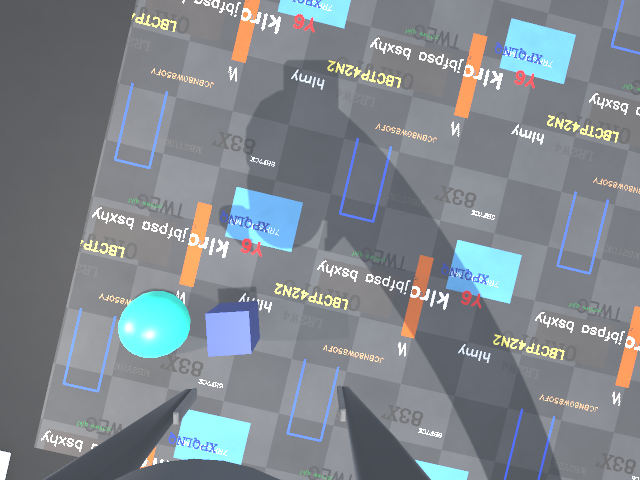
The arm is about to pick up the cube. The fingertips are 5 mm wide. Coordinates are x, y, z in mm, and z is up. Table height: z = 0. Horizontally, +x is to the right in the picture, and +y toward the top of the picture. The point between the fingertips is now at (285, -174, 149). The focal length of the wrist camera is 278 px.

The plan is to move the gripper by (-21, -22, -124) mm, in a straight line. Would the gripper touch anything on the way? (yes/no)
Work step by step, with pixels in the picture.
Path of the gripper's tip: (267, 391) to (268, 340)
Height above the table: 149 mm to 25 mm
After 116 mm, a finger hits the cube at (228, 346).
Answer: yes
